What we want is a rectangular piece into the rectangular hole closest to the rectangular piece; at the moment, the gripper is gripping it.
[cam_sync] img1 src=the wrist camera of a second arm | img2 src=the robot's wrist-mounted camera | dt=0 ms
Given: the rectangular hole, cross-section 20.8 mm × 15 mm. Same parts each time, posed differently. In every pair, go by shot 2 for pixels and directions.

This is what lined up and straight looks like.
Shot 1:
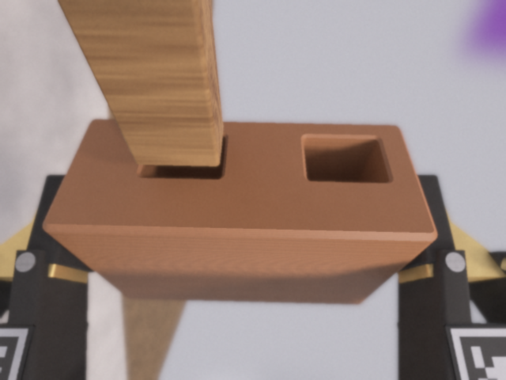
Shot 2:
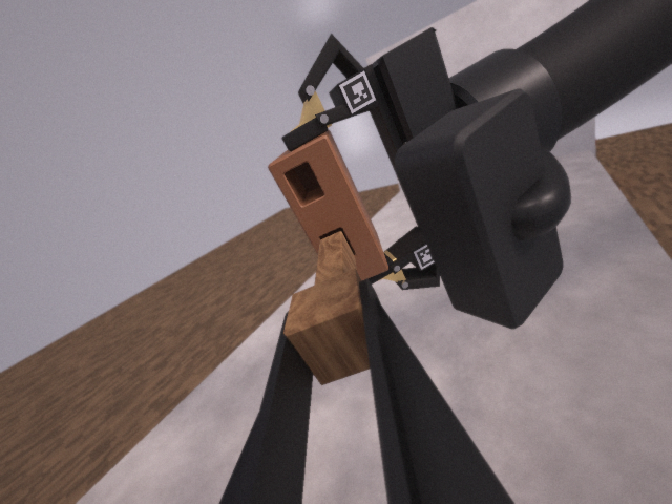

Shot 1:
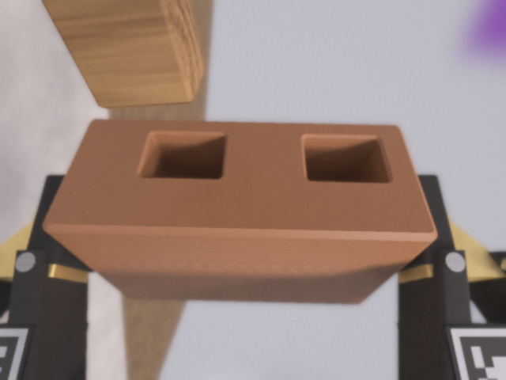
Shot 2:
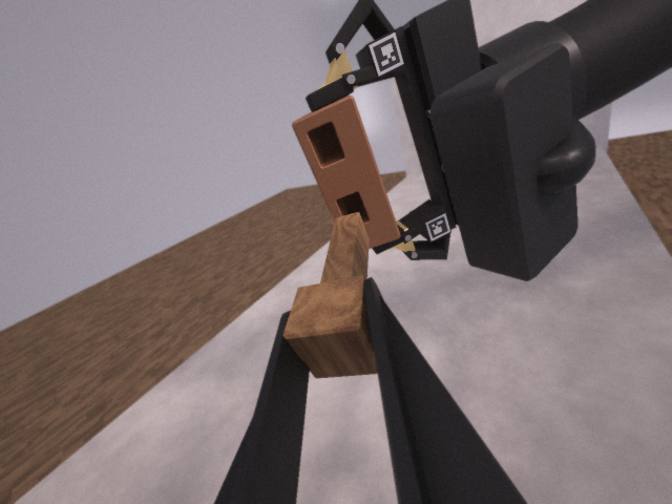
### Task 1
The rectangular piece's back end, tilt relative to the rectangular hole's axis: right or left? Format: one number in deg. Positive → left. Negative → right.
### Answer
6
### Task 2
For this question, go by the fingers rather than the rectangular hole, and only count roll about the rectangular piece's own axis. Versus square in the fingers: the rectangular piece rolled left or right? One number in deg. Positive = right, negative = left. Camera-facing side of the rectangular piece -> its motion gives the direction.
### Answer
5
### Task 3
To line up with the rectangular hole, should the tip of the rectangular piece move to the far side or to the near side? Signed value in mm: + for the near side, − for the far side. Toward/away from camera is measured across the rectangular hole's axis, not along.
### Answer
3.6
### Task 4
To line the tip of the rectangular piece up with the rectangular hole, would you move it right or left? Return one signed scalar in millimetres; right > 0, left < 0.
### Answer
0.8
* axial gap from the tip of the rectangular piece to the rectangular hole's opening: 18.3 mm

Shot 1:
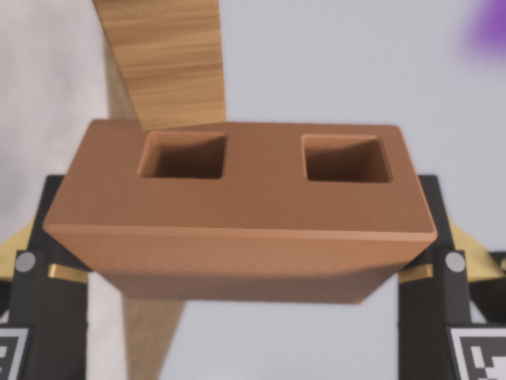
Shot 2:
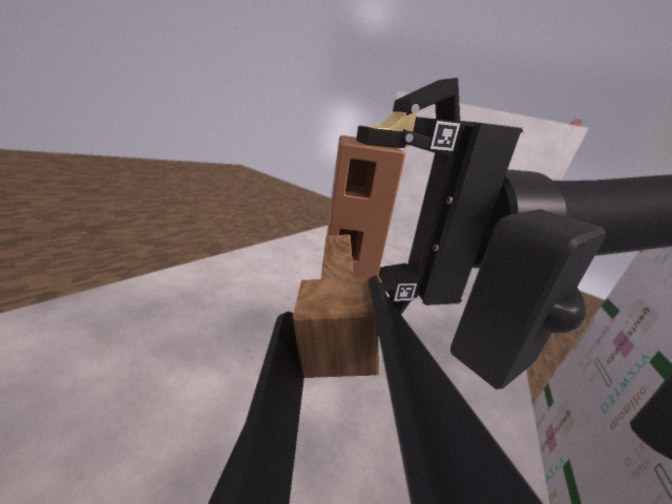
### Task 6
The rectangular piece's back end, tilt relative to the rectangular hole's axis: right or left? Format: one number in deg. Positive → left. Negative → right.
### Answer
1
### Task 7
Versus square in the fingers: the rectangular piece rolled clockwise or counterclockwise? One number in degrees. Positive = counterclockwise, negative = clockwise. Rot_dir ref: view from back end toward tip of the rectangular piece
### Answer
-22
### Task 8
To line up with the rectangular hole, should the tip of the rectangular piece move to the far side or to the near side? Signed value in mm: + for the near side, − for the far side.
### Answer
-1.8
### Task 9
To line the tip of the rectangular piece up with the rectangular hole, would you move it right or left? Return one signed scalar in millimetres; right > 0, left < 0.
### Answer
6.4
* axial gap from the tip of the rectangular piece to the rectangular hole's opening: 9.1 mm

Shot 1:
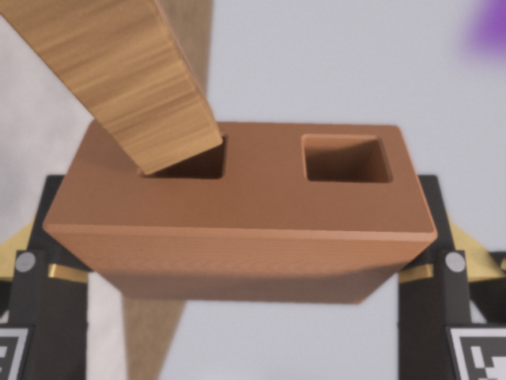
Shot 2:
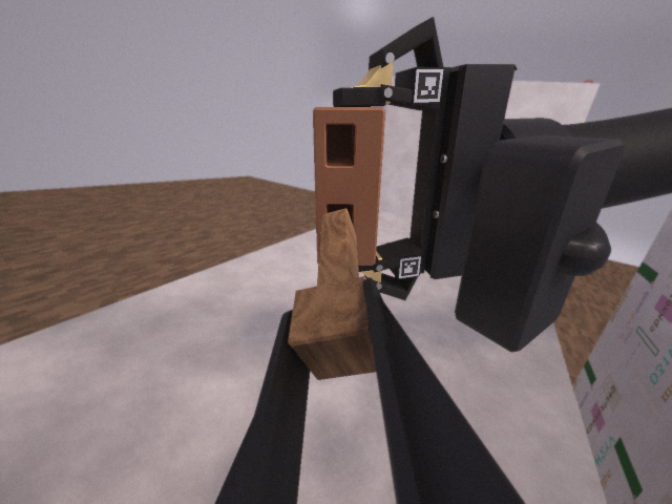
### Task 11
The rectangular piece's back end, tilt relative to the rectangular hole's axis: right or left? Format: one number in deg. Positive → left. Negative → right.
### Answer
1
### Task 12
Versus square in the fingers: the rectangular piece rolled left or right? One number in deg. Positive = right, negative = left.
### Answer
7
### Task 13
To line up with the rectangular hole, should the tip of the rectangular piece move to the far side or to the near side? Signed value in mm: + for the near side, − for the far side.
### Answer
-0.1
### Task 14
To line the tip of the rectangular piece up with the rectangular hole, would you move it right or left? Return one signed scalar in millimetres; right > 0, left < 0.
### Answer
0.0
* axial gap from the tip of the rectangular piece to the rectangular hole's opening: 4.1 mm

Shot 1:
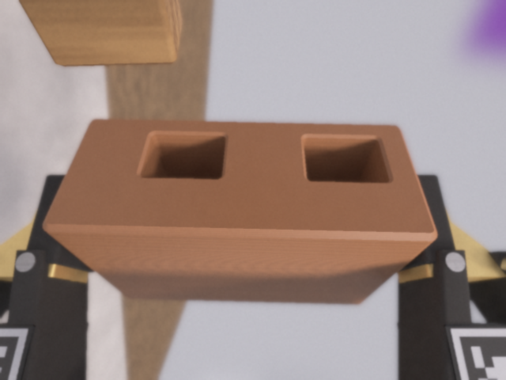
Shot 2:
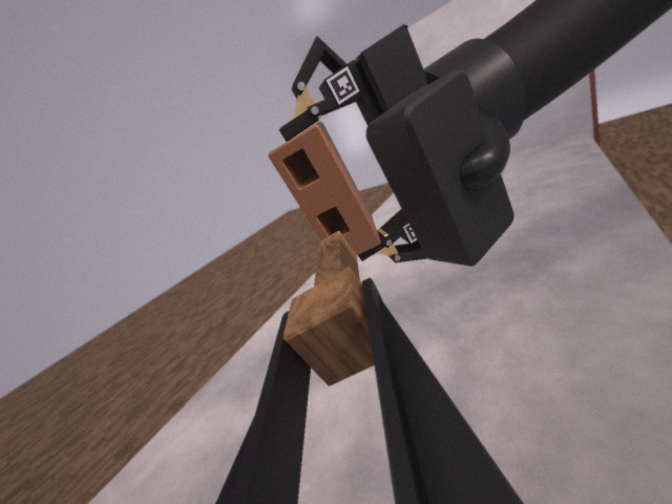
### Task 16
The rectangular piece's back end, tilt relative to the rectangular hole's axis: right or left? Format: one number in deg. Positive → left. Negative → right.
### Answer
0
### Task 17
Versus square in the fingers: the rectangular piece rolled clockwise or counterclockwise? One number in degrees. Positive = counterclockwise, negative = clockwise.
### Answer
7
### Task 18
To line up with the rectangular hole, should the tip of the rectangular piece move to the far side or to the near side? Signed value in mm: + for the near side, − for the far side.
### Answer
4.5
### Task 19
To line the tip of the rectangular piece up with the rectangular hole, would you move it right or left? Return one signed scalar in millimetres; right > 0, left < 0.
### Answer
-2.9
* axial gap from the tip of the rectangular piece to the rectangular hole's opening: 30.0 mm
